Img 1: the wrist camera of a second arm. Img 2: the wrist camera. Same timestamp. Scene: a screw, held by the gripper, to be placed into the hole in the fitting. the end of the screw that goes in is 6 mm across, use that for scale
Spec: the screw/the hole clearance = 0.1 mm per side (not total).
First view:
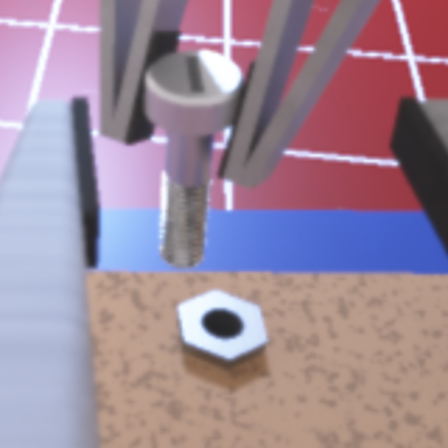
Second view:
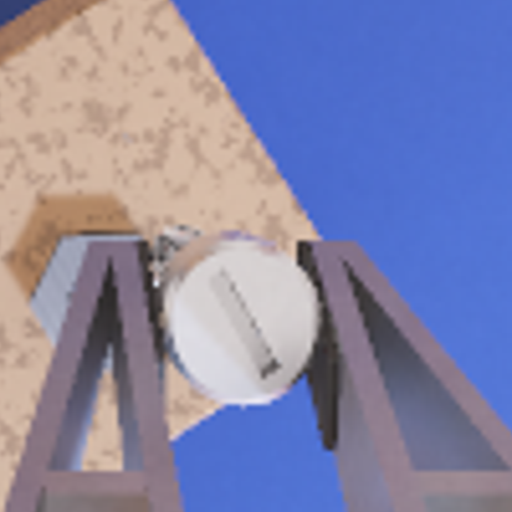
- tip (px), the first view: [181, 255]
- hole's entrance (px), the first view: [222, 323]
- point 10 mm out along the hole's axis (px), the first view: [231, 272]
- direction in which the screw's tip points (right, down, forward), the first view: [0.04, 0.80, 0.60]
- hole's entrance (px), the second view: [104, 303]
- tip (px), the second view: [180, 261]
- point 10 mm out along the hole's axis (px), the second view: [113, 326]
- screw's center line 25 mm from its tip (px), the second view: [234, 314]
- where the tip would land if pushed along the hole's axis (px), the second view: [162, 230]
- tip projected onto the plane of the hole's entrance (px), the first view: [170, 336]

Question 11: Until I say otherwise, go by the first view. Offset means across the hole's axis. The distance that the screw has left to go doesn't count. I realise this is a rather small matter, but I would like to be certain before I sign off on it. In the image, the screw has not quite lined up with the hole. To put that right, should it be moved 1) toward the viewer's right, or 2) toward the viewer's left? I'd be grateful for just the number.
1

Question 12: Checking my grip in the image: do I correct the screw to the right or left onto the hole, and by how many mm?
Right, 7 mm

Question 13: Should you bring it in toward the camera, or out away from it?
Out away from it

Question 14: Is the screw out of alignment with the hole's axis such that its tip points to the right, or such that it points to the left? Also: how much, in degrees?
right, 3°

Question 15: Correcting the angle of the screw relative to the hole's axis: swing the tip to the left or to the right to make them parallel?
left

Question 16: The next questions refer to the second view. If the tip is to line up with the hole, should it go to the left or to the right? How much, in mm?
left, 5 mm

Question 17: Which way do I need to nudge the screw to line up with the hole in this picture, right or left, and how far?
Left, 5 mm

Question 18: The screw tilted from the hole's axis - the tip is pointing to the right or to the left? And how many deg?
left, 3°

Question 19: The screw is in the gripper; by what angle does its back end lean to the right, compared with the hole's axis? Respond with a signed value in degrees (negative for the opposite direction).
3
